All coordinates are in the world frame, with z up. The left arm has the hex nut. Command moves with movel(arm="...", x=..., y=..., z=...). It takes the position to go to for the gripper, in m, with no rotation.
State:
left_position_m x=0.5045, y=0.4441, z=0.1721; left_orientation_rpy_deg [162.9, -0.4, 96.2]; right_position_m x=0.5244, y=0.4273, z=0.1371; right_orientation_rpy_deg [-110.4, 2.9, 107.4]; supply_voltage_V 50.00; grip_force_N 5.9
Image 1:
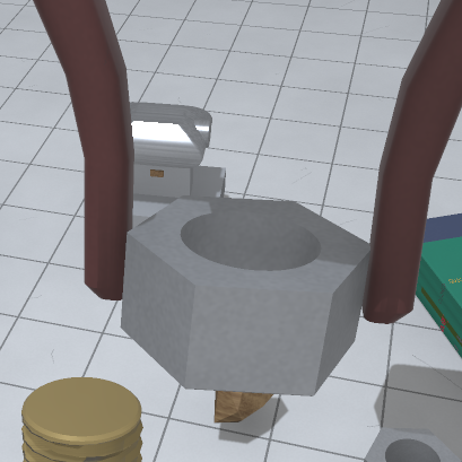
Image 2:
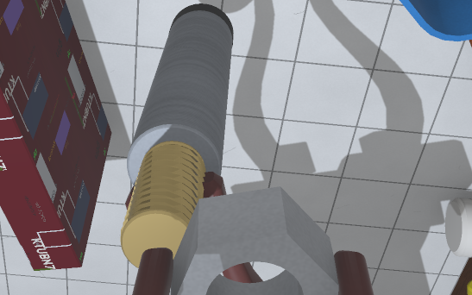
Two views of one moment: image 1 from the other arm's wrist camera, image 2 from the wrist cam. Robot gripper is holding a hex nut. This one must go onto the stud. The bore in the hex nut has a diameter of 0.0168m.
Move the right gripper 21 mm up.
movel(arm="right", x=0.5244, y=0.4273, z=0.1581)
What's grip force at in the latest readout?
5.9 N
